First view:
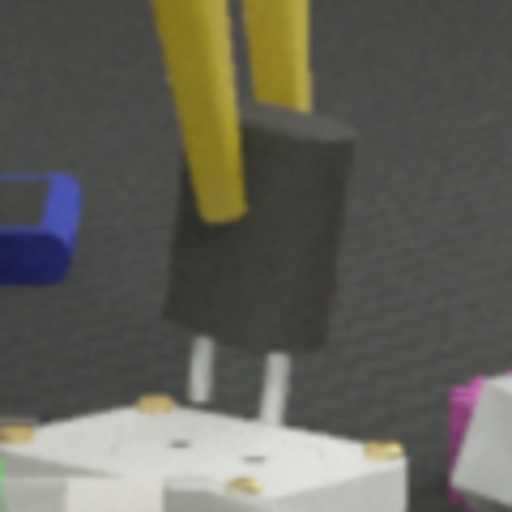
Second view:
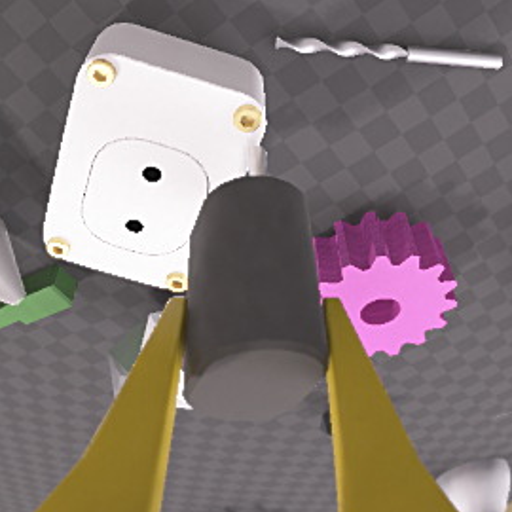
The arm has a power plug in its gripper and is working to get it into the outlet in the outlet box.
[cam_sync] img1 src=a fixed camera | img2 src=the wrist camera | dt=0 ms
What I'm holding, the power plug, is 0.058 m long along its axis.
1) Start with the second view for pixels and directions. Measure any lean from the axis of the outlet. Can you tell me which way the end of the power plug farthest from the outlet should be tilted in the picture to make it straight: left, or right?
Left
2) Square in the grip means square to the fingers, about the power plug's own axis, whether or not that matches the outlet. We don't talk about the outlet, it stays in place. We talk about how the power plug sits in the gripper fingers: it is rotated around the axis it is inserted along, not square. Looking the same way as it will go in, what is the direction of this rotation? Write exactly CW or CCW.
CW
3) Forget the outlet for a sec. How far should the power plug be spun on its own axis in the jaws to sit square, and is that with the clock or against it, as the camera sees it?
19 degrees against the clock
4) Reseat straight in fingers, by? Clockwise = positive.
-19°
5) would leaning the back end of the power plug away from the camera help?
no
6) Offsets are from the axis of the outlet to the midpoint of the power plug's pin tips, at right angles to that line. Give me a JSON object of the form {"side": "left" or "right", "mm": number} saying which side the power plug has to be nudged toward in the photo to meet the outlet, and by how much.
{"side": "left", "mm": 25.5}
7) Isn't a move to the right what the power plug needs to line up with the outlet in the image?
No
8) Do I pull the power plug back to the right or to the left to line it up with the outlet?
left
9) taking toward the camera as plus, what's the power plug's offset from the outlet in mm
+12.4 mm
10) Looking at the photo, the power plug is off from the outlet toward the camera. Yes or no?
Yes
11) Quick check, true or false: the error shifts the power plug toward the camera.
True
